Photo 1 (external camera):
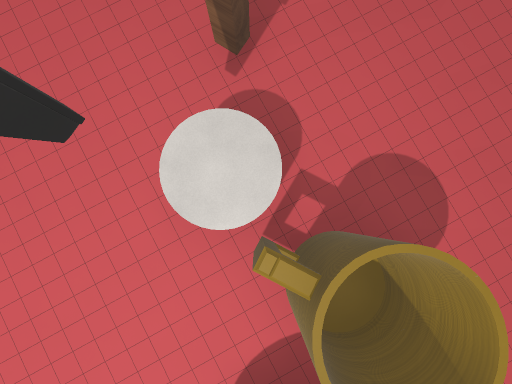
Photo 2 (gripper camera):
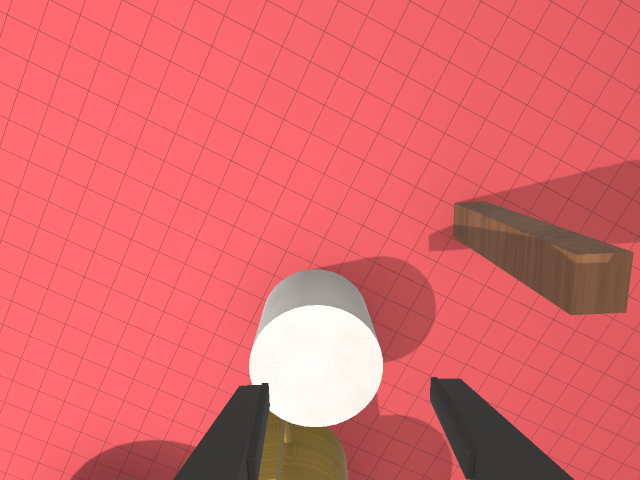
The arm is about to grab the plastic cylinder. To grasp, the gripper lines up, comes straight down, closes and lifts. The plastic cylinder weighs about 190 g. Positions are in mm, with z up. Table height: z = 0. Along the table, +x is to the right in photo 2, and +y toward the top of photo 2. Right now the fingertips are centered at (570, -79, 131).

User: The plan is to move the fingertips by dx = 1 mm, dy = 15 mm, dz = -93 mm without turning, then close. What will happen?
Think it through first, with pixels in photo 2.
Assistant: Open fingertips: (288, 267) and (386, 264)
Their height above the table: 38 mm
Way in: clear.
Between the pads: nothing. They close 8 mm to the side of it.
Answer: The fingers miss it, and close on air.

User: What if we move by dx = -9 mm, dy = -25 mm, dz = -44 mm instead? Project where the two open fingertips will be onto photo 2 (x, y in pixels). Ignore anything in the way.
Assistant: (259, 387) and (378, 383)

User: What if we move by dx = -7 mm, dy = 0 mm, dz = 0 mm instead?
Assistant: (248, 394) and (409, 388)
